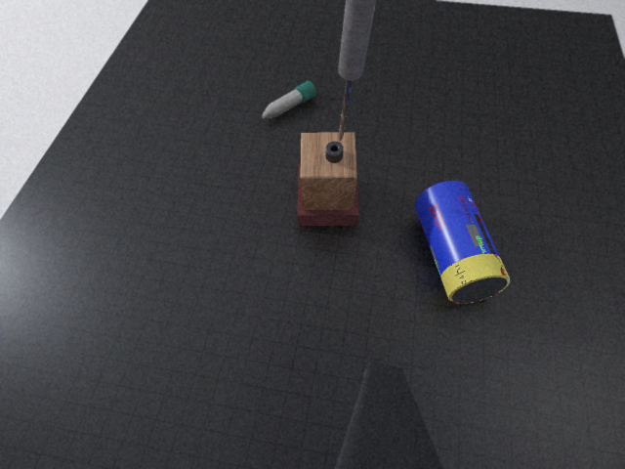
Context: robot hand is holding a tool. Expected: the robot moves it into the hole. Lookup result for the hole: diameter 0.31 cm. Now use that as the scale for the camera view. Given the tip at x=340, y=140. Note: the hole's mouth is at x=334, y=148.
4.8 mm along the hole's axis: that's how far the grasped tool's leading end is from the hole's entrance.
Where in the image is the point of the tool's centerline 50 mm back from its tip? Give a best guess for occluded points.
x=354, y=46
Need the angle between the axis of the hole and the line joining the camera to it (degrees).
35 degrees
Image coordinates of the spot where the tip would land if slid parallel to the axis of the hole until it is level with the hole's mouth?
x=339, y=147
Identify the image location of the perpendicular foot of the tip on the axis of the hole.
x=334, y=141
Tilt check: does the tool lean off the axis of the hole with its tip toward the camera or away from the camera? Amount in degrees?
away, 1 degree
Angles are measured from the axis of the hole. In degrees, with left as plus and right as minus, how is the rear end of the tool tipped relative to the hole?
-3°
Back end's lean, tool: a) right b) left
a
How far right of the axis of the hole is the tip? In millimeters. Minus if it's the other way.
2
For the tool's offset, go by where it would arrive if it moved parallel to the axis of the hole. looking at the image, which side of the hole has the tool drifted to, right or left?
right
